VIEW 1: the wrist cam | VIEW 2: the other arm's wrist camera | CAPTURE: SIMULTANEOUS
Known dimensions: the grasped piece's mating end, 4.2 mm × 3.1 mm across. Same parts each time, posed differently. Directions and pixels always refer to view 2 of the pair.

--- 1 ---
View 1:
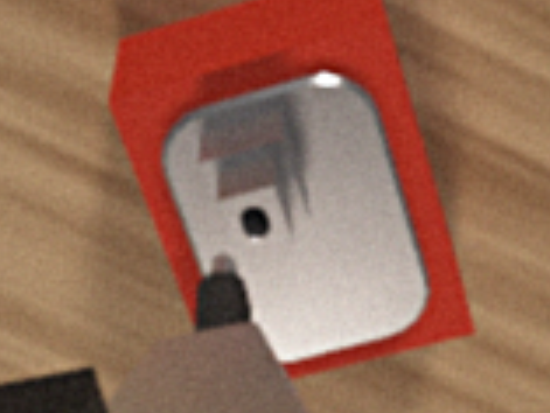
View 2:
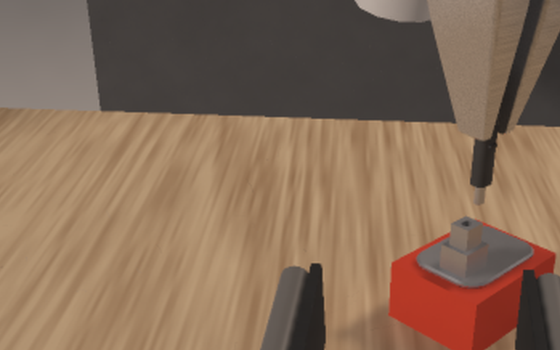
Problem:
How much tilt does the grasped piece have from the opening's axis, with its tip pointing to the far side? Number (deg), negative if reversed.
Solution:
0

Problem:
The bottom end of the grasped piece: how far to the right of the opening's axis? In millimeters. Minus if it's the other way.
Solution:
3

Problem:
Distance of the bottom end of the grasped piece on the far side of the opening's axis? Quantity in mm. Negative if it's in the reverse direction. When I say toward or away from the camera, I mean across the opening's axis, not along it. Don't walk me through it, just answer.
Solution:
-2

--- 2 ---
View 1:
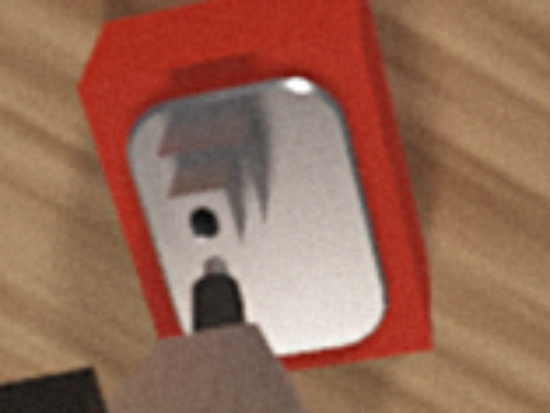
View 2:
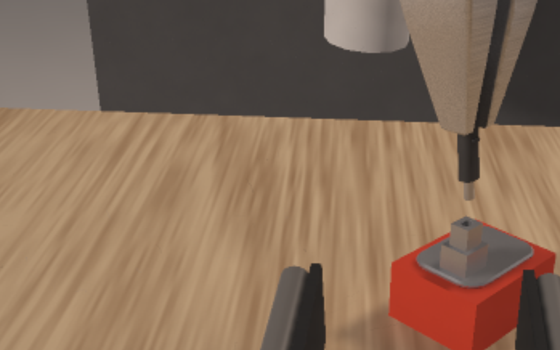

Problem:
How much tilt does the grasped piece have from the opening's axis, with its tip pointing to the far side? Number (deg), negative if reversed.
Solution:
-4

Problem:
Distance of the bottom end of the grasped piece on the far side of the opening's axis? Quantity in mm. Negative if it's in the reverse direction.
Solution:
3

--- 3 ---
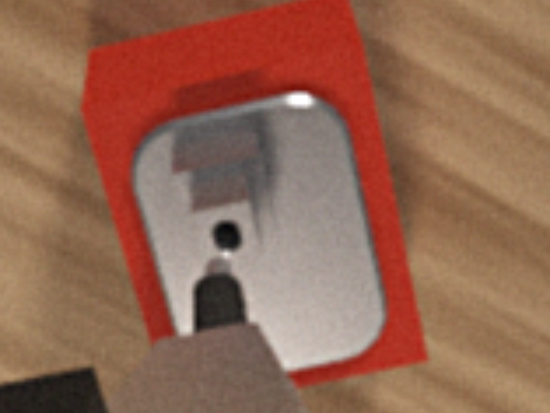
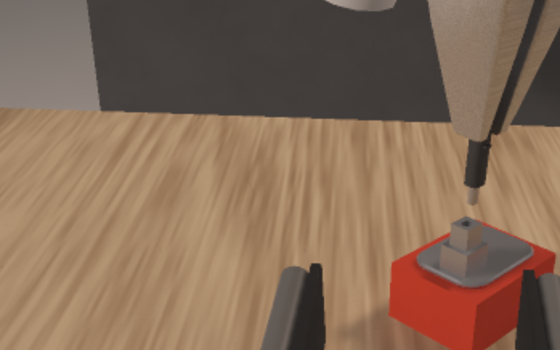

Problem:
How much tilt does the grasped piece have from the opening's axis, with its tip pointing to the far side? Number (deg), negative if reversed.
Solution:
0

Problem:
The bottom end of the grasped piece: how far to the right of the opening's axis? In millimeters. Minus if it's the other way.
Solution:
1

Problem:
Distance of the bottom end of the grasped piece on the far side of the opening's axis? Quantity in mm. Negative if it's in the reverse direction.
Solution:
-1
